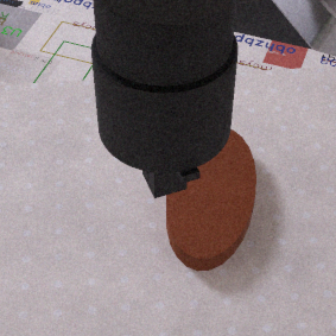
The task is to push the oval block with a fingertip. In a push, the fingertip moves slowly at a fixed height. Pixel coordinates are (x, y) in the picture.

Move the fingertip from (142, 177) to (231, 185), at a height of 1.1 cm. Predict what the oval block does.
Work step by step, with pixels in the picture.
In the picture, it goes mostly right.
The center of mass is at (211, 194).
The push's line passes above the center of mass.
Pushing right, above the center of mass, turns it clockwise.
Answer: It slides, and turns clockwise by about 15° (seen from above).
